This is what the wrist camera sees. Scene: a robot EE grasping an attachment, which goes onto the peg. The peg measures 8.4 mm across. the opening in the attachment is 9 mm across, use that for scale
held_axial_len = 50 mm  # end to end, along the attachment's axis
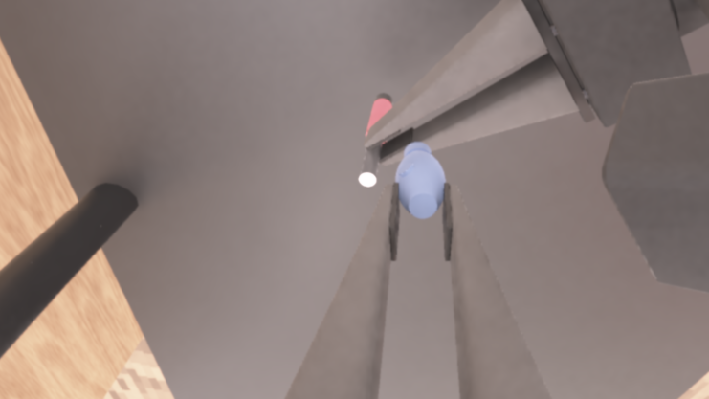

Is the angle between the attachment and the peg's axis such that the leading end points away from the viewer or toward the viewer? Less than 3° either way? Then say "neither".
Away

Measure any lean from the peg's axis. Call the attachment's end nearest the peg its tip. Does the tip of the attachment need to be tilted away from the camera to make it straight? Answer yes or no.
no

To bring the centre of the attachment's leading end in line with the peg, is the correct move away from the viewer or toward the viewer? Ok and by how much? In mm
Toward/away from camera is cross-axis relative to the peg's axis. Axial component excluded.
20 mm away
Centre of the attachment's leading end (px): [417, 154]
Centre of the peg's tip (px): [367, 179]
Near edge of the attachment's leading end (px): [419, 141]
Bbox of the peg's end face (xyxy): [359, 173, 375, 185]
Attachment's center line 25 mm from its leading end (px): [419, 176]
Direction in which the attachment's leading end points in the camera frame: [-0.08, -0.34, 0.94]
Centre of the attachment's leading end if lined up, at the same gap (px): [367, 181]
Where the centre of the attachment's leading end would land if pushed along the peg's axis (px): [417, 152]
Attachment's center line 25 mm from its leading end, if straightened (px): [416, 187]
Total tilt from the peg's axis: 13.5°
